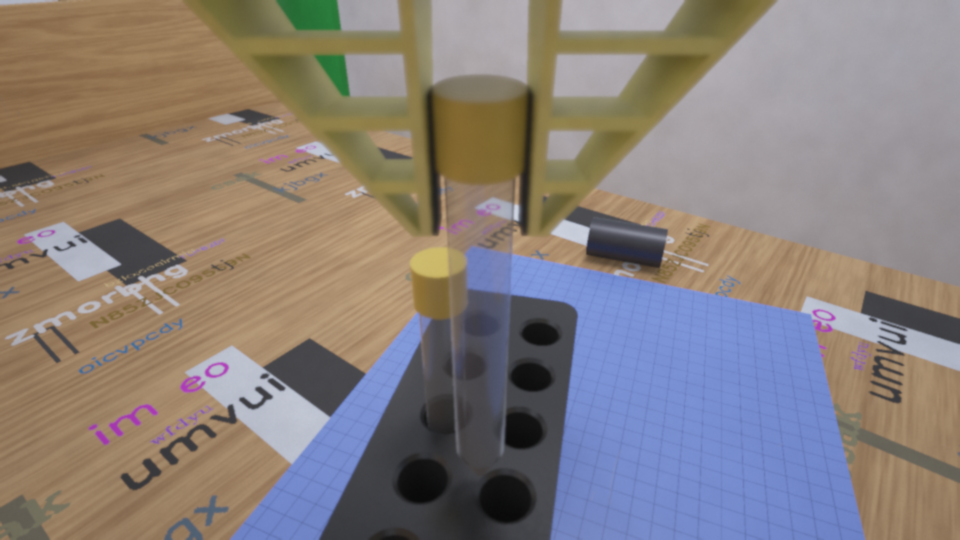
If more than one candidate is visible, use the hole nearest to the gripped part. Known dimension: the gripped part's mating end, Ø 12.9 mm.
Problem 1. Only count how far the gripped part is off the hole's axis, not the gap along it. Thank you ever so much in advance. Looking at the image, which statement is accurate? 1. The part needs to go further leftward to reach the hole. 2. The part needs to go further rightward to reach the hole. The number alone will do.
2

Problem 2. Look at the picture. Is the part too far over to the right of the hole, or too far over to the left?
left

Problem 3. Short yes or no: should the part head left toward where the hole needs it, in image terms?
No

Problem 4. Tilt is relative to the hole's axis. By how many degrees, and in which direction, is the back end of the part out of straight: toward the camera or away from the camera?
3°, toward the camera

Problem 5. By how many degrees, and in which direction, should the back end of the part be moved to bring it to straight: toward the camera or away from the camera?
3°, away from the camera

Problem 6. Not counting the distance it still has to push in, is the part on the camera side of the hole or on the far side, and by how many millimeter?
On the far side, 4 mm.
